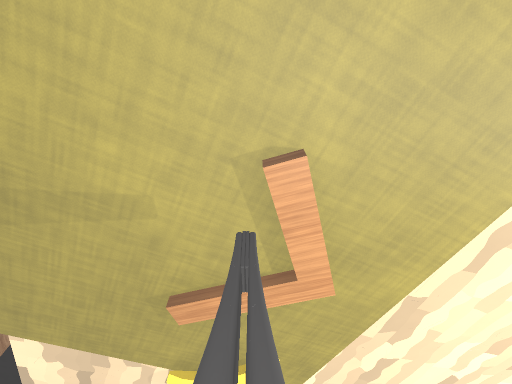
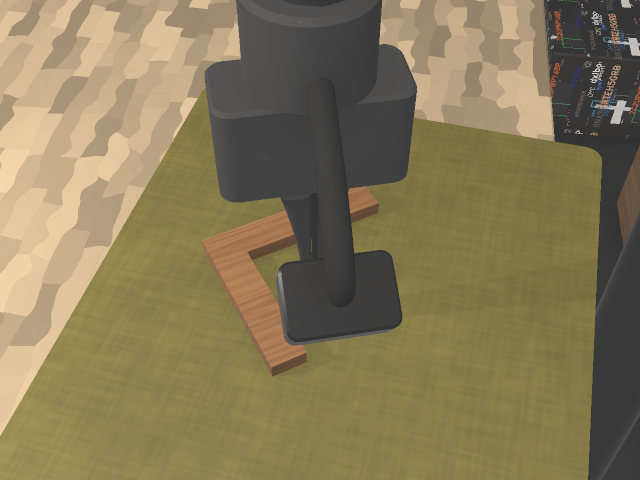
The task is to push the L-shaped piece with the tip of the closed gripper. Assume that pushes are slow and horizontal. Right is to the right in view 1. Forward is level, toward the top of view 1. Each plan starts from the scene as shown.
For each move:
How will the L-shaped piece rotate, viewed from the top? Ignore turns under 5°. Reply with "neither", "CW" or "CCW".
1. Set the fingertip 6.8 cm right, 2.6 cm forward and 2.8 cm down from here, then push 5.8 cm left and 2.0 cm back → CCW
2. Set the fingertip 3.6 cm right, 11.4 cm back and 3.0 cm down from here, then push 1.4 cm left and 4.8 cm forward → neither
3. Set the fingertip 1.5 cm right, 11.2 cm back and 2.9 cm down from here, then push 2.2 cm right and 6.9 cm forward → CCW
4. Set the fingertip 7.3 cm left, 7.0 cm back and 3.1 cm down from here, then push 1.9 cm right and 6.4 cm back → CCW
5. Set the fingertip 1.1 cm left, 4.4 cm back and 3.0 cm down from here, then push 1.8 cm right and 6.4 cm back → CCW
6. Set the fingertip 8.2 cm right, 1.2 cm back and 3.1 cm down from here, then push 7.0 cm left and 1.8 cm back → CCW
